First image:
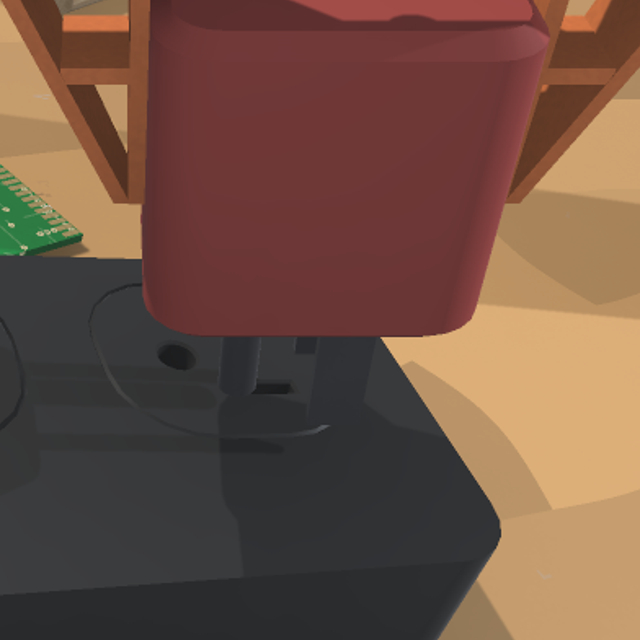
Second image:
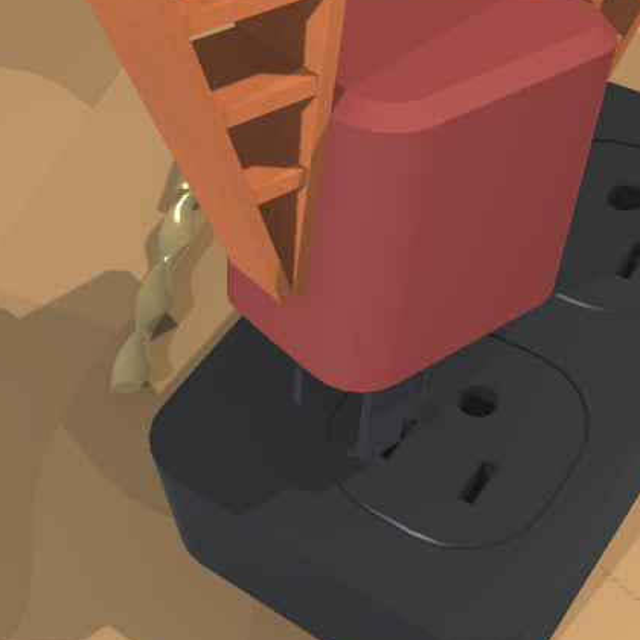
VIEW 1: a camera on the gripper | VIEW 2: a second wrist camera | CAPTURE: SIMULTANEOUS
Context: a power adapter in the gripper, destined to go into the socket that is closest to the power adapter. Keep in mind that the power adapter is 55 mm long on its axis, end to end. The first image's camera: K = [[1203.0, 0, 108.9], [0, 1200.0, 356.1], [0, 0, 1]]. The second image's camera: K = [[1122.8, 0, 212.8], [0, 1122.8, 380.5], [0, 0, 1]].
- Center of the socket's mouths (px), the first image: (218, 354)
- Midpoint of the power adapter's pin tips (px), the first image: (283, 386)
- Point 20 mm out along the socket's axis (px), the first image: (264, 230)
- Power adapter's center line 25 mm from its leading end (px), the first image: (305, 226)
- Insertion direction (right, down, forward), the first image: [-0.23, 0.76, 0.61]
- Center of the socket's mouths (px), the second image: (455, 429)
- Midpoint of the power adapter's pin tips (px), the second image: (374, 406)
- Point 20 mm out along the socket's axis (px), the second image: (460, 339)
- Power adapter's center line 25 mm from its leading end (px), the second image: (394, 256)
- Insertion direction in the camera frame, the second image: [0.14, 0.58, 0.80]
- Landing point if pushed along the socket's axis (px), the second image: (374, 419)
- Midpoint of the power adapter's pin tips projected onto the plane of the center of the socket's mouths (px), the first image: (275, 405)

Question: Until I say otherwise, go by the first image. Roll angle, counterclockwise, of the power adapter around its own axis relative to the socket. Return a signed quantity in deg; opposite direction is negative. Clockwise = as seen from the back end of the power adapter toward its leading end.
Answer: -15.4

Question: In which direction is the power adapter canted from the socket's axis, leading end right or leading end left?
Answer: Right

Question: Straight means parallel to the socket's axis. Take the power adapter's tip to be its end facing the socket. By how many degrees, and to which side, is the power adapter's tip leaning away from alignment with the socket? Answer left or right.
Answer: 11.0 degrees, right

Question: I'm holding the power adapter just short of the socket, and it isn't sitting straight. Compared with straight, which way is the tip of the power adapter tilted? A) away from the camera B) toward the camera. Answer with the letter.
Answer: A

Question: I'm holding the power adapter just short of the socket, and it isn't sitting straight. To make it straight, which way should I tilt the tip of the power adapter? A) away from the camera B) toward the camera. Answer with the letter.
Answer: B

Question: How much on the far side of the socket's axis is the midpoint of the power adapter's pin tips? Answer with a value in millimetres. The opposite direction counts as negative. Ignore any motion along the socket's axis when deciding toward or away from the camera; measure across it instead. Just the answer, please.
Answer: -5.8

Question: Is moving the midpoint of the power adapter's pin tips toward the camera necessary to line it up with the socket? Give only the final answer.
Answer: No

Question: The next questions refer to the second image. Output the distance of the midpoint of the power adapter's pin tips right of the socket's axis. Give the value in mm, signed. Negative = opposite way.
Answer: -10.8
